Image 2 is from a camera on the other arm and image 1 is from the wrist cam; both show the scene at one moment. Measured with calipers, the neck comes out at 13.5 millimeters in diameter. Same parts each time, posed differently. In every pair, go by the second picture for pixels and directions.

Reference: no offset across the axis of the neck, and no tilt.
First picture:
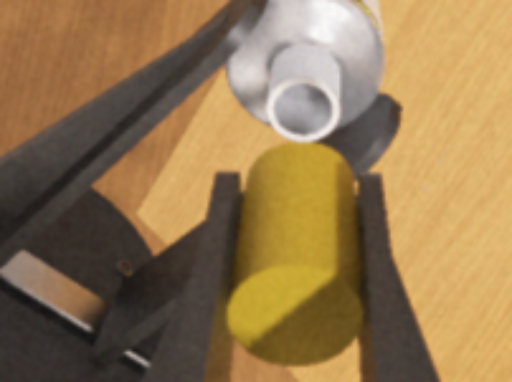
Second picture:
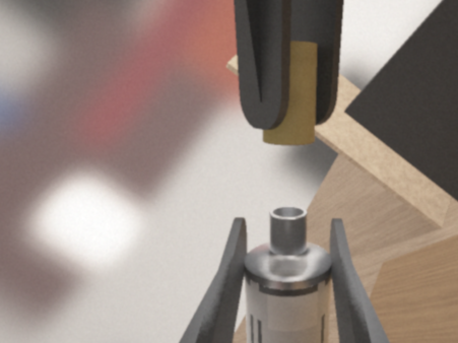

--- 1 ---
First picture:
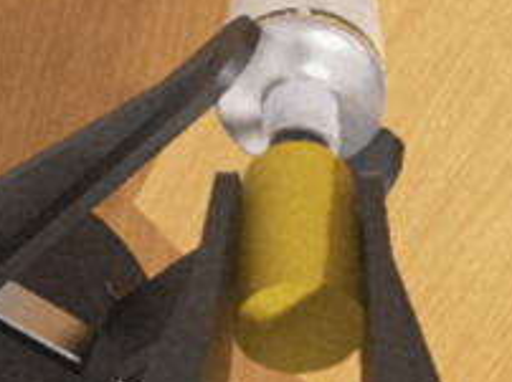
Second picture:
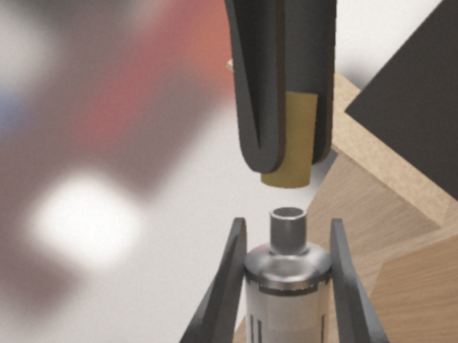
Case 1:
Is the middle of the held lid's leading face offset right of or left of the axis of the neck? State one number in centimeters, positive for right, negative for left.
-0.11
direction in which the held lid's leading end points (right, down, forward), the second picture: [-0.07, 0.95, 0.31]

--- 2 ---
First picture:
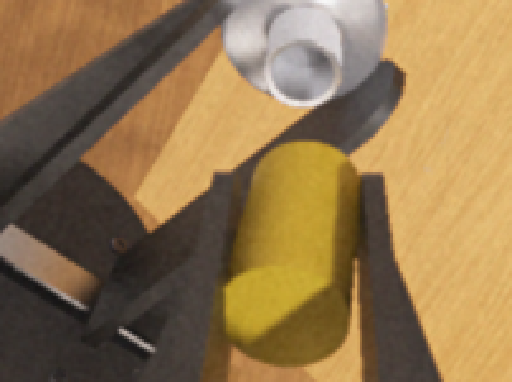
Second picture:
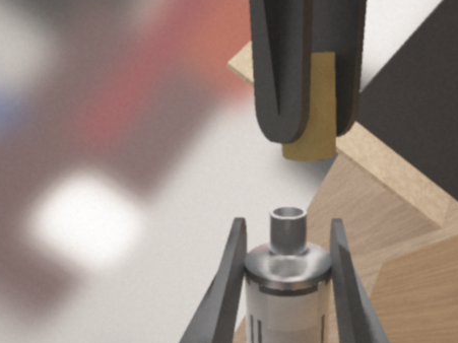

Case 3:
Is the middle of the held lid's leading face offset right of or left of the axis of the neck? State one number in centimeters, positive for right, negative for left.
+0.68
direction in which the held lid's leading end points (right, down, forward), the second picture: [0.06, 0.93, 0.36]

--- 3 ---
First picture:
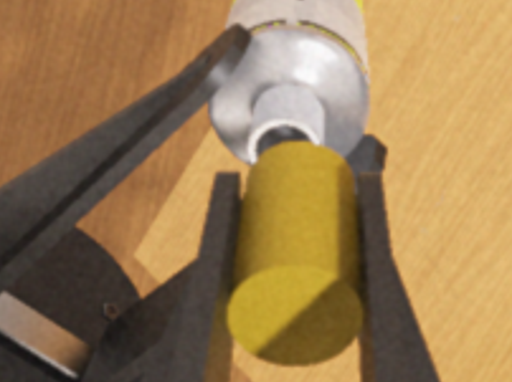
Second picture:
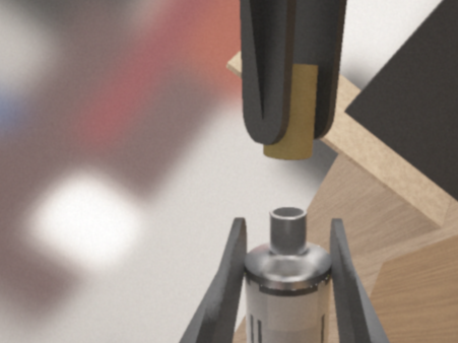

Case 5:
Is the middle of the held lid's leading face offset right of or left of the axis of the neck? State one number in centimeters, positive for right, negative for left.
-0.04
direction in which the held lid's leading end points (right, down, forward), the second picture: [-0.05, 0.94, 0.33]
